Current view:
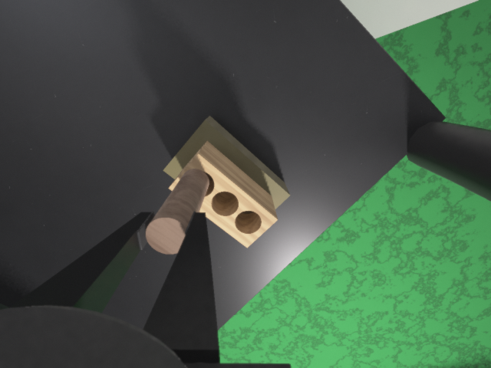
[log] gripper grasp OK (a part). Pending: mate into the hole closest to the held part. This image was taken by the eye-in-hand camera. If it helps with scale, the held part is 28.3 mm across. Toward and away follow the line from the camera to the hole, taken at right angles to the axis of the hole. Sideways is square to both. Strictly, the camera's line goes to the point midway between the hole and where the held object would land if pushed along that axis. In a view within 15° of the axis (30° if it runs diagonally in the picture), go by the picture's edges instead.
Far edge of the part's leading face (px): [190, 192]
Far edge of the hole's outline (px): [194, 195]
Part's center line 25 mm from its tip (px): [190, 191]
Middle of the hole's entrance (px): [200, 184]
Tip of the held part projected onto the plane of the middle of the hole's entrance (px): [195, 181]
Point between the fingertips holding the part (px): [174, 219]
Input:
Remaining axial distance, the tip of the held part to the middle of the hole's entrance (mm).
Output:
Unclear at this size: roughly 0 to 15 mm. A closer look would settle it.
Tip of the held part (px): [195, 181]
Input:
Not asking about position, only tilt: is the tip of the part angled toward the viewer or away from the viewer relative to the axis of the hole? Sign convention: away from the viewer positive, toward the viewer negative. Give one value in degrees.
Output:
0
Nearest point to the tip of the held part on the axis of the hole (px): [200, 184]
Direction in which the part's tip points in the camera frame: [-0.01, -0.37, 0.93]
